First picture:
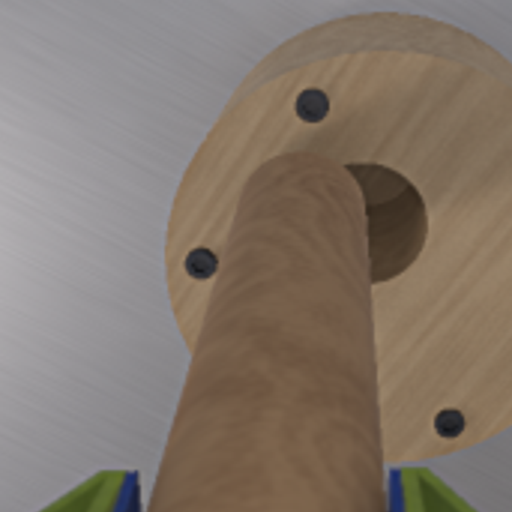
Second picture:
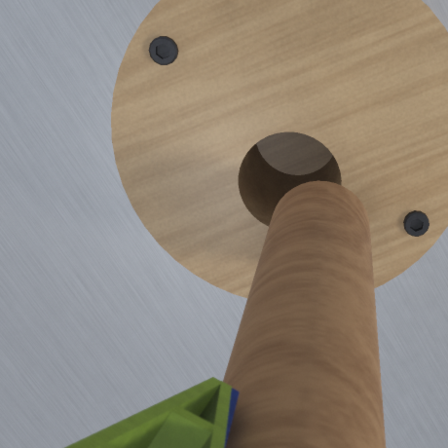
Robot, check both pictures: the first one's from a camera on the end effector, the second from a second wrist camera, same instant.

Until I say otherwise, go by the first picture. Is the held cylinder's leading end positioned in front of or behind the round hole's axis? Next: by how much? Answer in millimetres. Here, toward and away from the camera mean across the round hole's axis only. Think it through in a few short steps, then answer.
The first picture: tip at [301, 213], round hole at [363, 224]
The second picture: tip at [320, 228], round hole at [290, 182]
Let g be the gap along the axis, d the offset away from the first picture's camera, and s the offset to the right in the first picture
s ≈ -12.4 mm
In the first picture it looks -1.8 mm out along the axis: 0.32 g + 0.94 d + 0.09 s = -1.8
In the second picture it looks 10.3 mm out along the axis: 0.28 g - 0.83 d - 0.49 s = 10.3
Solving: g = 6.4 mm, d = -2.9 mm
=> 2.9 mm in front
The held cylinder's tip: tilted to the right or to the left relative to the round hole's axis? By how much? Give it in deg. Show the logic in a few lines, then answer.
Tip at [301, 213]
50 mm back along its center line: [290, 318]
If it were straight, that would be at [279, 317]
The difference has a component of 11.4 px to the right
At about 6.64 px/mm, that's 11.4 / 6.64 = 1.7 mm
Its tail end leans asin(1.7 / 50) = 2° that way, so its tip points to the left
=> 2° left
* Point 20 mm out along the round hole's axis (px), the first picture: [361, 260]
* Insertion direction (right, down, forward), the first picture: [0.02, -0.35, 0.94]
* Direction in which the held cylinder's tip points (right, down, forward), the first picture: [-0.02, -0.35, 0.94]
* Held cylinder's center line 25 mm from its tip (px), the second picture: [316, 264]
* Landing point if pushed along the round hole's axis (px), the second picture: [320, 220]
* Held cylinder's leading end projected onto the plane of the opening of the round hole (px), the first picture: [304, 203]
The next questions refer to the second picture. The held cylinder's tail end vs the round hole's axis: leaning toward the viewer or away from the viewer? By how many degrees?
1° toward
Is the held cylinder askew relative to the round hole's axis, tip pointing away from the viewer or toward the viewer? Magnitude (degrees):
1° away
